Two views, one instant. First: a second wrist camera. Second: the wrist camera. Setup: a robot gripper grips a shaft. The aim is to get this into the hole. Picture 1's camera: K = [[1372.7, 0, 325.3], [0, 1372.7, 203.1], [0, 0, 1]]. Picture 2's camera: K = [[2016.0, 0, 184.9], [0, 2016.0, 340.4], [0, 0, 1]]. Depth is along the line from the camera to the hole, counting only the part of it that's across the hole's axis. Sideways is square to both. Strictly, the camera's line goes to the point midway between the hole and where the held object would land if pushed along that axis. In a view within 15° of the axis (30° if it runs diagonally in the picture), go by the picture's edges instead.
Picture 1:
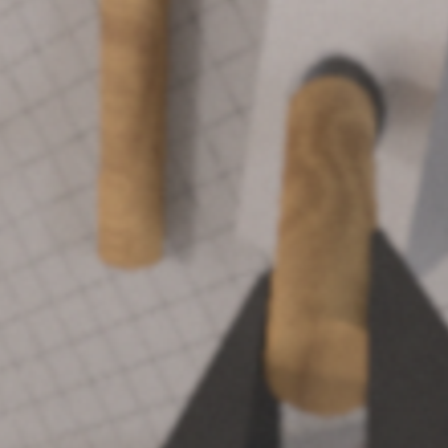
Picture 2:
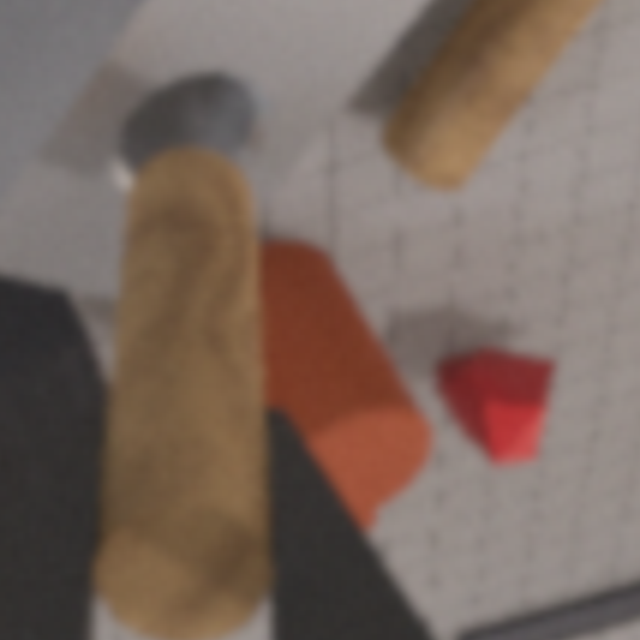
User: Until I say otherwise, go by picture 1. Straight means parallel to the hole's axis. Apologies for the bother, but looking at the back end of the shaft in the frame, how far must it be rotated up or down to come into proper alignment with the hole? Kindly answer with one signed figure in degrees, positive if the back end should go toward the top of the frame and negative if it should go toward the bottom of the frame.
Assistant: +22.3°

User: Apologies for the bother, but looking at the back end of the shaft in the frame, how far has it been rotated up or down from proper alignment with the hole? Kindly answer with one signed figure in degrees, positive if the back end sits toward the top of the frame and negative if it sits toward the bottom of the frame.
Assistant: -22.3°

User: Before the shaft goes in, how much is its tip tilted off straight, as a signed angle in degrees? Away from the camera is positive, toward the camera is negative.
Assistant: +19.5°

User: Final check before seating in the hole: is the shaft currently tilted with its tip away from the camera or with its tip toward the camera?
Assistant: It is tilted with its tip 19.5° away from the camera.

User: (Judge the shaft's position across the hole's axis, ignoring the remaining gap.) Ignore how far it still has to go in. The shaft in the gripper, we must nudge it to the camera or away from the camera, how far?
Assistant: Away from the camera, 4.3 mm.

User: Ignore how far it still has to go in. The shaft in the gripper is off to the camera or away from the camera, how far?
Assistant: To the camera, 4.3 mm.
